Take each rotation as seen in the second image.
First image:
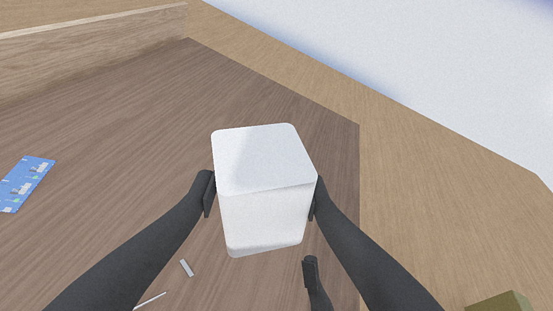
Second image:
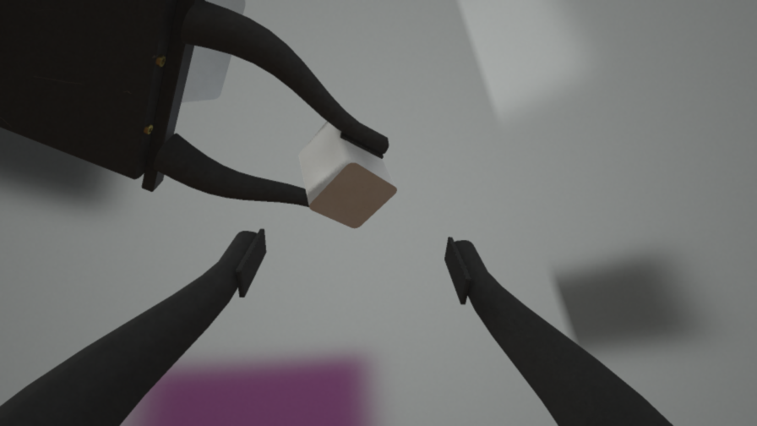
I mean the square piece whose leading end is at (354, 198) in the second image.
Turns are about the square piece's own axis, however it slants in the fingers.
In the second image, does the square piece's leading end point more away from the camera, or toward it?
Toward

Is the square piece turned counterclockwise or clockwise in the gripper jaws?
Clockwise
